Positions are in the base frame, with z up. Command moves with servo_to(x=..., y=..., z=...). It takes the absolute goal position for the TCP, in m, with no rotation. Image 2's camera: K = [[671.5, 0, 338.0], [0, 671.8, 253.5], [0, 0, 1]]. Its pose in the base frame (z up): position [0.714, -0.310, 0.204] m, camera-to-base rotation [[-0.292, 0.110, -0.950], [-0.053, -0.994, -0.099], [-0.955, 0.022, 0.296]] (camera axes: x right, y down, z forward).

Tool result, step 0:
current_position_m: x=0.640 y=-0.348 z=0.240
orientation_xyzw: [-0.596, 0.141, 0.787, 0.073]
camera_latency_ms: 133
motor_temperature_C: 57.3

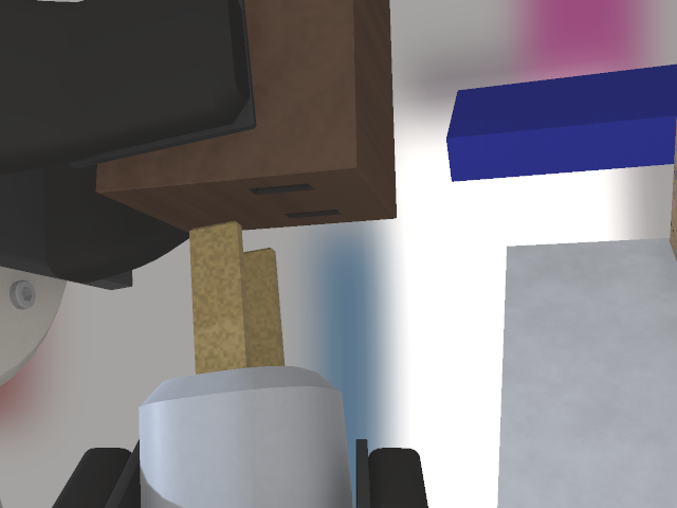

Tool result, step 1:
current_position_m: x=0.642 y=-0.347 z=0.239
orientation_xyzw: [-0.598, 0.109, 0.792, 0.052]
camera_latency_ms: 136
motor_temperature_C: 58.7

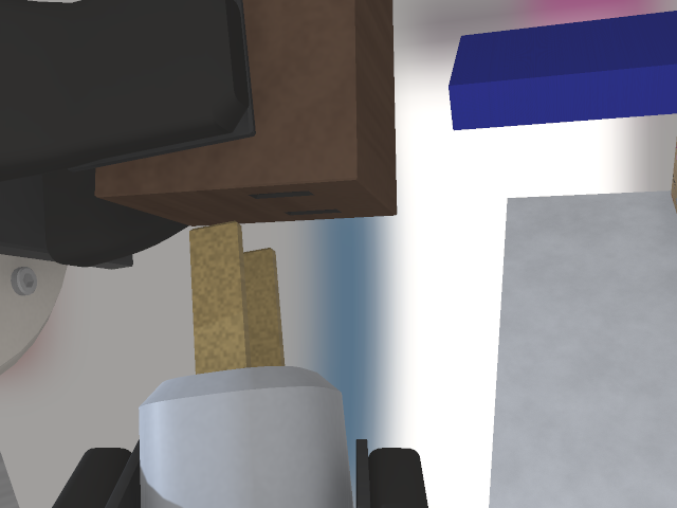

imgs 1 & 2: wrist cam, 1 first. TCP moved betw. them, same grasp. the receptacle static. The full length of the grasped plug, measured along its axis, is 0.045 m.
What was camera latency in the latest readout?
136 ms

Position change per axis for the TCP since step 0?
x=0.002 y=0.001 z=-0.001
